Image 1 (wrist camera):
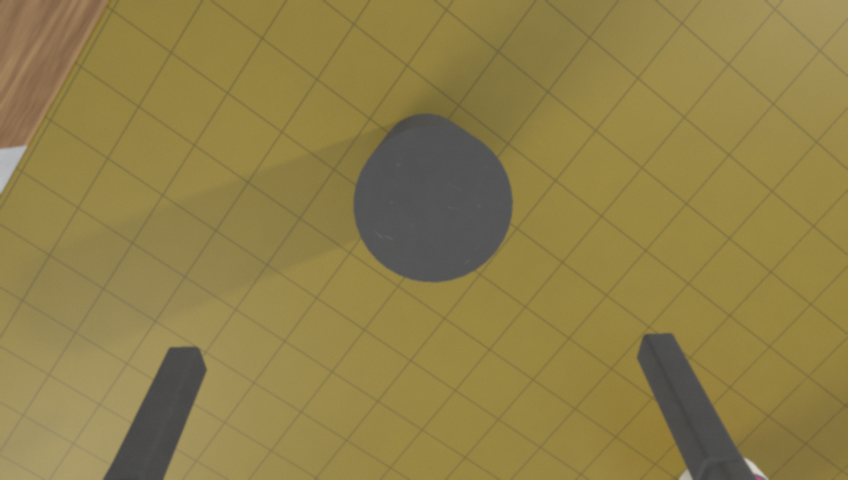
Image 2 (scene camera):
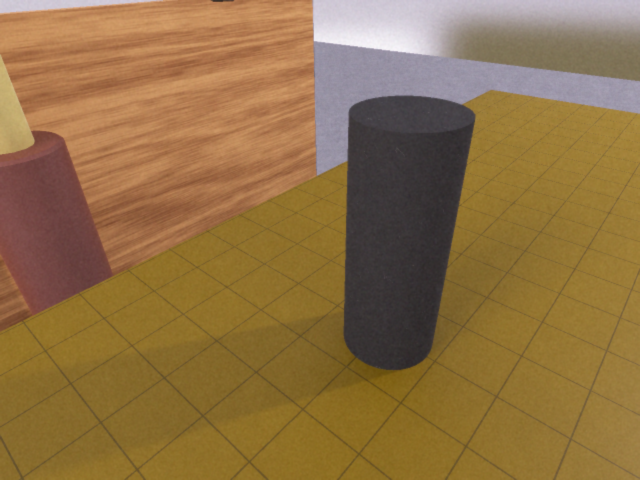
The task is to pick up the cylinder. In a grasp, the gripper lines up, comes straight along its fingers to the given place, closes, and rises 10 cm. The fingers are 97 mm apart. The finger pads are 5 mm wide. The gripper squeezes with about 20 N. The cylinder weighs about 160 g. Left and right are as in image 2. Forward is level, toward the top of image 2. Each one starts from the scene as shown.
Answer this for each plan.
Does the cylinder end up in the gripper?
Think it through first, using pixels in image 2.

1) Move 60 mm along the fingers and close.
Open fingertips: [267, 162] and [528, 164]
Their height above the table: 95 mm
Way in: clear.
The fingers overlap it by 20 mm from their tips.
Width at the pads: 43 mm
Once gripped, the pads press on it about 5° from head-on.
Weight: about 160 g
Center of mass: [397, 242]
The pads can hold that.
Answer: Yes.

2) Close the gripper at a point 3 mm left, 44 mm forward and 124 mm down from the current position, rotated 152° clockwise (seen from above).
Open fingertips: [280, 296] and [446, 245]
Their height above the table: 27 mm
Way in: clear.
The fingers overlap it by 11 mm from their tips.
They meet a corner or a slope.
That's too steep for friction to hold.
Answer: No.

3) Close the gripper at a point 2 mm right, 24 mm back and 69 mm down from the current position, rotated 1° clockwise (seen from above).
Open fingertips: [260, 254] and [586, 266]
Their height above the table: 83 mm
Way in: clear.
Between the pads: nothing. They close 26 mm to the side of it.
Answer: No.
